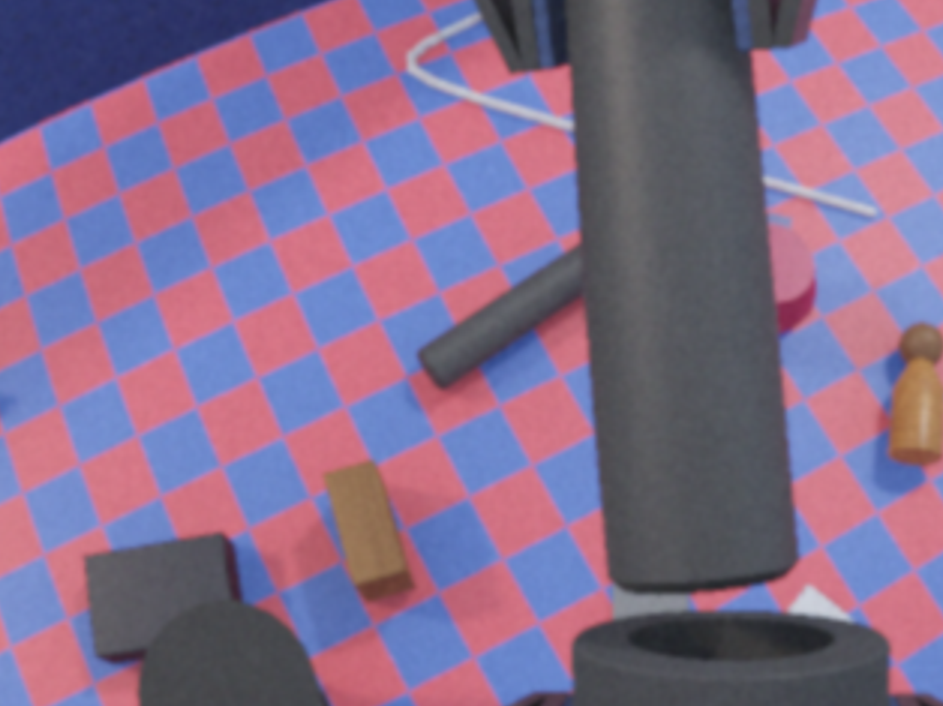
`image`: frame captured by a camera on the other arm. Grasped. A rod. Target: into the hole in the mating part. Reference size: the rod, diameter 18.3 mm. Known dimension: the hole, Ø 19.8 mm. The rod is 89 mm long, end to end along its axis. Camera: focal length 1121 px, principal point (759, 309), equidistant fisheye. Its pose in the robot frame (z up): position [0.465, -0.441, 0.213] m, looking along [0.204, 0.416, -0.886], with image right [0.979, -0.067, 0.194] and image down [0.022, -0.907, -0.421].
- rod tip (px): (704, 582)
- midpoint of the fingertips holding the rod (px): (656, 56)
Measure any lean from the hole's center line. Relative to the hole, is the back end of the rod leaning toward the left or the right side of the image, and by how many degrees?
Toward the left side, 5 degrees
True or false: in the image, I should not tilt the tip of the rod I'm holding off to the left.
False
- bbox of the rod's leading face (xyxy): [622, 569, 787, 595]
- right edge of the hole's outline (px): (834, 637)
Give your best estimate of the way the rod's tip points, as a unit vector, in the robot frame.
[0.09, -0.95, -0.30]
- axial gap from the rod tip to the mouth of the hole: 5.5 mm
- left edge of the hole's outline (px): (627, 636)
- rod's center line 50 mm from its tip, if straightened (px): (709, 61)
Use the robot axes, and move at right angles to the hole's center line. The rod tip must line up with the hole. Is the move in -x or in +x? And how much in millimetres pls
+x, 2.5 mm
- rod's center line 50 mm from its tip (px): (661, 68)
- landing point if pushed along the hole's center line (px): (704, 638)
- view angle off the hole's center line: 78°
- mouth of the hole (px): (731, 637)
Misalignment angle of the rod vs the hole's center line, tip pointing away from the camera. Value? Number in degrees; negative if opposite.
-2
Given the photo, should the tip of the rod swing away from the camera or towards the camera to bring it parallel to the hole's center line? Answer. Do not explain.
away
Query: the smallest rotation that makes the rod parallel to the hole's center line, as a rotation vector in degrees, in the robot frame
[3, 2, -5]
